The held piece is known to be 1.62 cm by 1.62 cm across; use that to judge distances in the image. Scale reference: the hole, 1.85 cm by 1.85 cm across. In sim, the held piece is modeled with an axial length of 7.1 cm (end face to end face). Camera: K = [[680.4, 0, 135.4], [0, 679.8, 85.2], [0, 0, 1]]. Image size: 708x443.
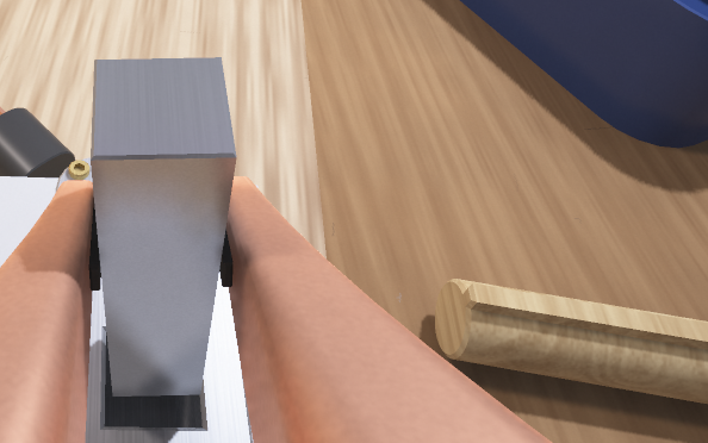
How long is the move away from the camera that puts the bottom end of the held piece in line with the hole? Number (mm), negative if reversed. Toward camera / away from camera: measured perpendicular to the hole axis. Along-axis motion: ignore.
-2
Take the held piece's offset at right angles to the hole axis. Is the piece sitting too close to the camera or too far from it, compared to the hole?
Too far
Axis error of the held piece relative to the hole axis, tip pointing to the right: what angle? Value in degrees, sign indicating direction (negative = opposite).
5
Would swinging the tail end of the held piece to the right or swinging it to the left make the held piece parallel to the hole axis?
right
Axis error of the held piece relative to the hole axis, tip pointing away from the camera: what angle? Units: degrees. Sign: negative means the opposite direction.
2
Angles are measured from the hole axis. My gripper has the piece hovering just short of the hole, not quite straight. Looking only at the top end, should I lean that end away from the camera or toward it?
Away from the camera.
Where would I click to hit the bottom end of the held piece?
[155, 353]
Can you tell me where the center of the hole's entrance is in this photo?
[152, 376]
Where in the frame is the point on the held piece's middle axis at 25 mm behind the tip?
[156, 290]
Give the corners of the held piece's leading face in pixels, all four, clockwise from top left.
[113, 314], [193, 312], [200, 395], [112, 397]
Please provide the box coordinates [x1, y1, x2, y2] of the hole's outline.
[104, 330, 203, 426]
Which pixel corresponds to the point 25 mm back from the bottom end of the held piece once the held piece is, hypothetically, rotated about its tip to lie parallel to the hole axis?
[169, 287]
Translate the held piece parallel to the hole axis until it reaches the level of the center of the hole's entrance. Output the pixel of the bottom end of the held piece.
[152, 365]
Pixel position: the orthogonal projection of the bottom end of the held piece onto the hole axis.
[155, 364]
